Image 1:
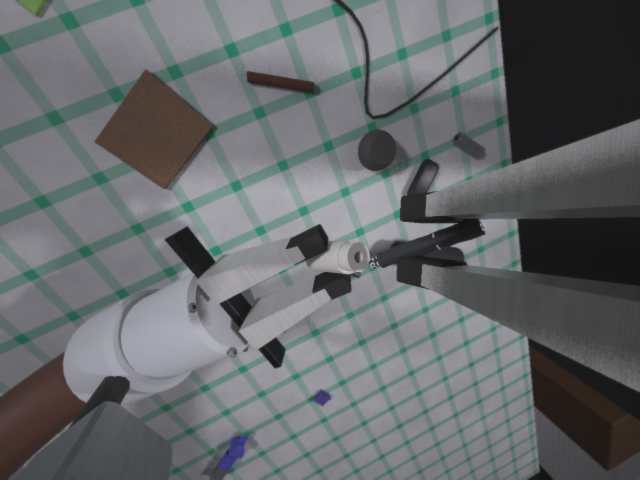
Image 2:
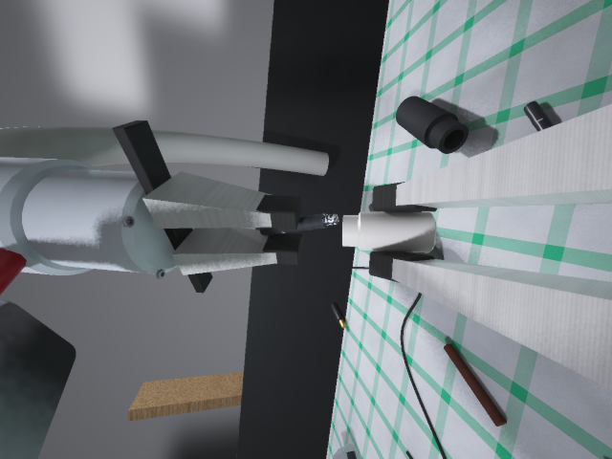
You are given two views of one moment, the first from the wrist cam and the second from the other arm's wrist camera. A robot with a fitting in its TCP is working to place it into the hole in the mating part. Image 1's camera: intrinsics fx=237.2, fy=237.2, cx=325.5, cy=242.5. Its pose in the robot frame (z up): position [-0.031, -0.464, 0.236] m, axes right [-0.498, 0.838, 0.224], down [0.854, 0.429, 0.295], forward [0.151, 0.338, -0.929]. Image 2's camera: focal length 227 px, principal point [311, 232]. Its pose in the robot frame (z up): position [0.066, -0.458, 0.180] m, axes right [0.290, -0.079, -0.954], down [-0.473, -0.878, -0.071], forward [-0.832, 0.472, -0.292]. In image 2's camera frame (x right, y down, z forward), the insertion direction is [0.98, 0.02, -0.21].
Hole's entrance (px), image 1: [358, 257]
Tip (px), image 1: [371, 263]
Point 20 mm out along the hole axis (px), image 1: [392, 257]
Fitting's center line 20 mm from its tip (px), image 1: [409, 250]
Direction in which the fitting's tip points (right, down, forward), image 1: [-0.70, 0.34, 0.62]
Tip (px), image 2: [336, 218]
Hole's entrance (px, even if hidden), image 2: [343, 230]
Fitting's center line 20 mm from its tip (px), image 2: [302, 224]
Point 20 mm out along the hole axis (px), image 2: [301, 229]
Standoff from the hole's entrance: 3 mm
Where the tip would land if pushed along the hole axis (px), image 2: [343, 219]
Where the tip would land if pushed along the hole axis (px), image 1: [366, 263]
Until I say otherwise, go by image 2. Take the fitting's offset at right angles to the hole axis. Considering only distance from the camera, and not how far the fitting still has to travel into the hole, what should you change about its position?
Move it closer to the camera
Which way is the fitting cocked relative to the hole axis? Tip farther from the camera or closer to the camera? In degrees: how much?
21° closer
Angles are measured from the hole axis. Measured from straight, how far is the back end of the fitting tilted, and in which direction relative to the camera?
21°, away from the camera
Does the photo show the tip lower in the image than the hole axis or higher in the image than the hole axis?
Higher
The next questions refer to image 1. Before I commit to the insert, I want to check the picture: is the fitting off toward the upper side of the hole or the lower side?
It's off toward the lower side in the picture.
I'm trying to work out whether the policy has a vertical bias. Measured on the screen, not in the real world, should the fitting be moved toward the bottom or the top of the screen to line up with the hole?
Top
